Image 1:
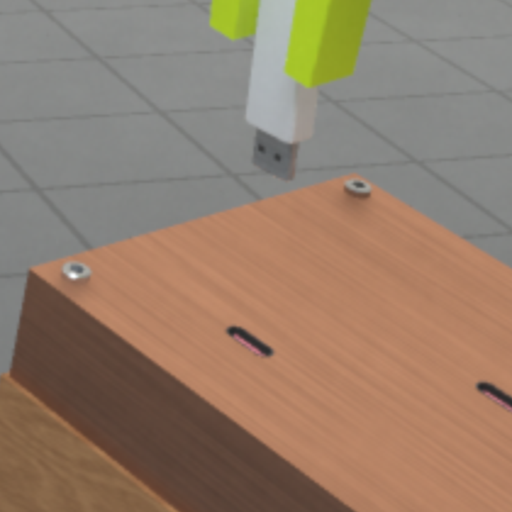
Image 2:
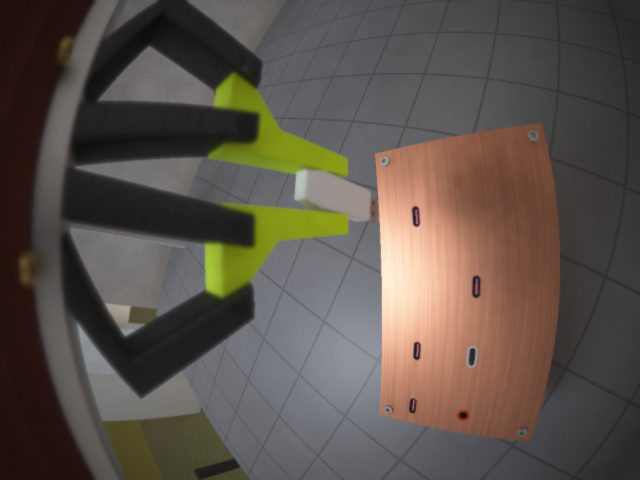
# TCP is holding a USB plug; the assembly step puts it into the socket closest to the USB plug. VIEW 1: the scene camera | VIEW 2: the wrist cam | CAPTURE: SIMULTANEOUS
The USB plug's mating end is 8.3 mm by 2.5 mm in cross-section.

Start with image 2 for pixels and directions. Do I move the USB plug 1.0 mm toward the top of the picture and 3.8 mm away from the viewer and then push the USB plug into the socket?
No. That move goes the wrong way. Tilt the USB plug's rear end 4.6° toward the bottom of the picture and 3.0° toward the viewer, pivoting on its tip. Twist it 2.9° anticlockwise, as seen from its rear end. Shift the USB plug 1.0 mm toward the top of the picture and 3.8 mm toward the viewer. Then slide it straight in.
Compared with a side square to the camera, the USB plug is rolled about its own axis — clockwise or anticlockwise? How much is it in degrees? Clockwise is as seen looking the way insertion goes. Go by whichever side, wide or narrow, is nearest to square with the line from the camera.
20.6° anticlockwise
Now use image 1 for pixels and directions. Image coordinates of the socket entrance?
[249, 341]
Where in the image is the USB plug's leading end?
[272, 171]
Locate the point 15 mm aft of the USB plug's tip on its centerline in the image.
[284, 81]
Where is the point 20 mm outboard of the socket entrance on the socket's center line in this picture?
[274, 233]
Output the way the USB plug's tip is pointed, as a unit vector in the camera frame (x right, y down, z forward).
[-0.08, 0.93, 0.35]
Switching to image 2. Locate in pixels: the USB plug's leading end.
[374, 210]
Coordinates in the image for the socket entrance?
[416, 216]
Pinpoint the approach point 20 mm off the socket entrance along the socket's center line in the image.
[398, 212]
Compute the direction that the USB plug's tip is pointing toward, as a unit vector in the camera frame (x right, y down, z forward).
[0.66, 0.09, 0.74]
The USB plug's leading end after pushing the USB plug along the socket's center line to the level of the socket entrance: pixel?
[408, 217]
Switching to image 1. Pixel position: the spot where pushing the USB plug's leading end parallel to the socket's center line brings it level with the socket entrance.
[232, 347]
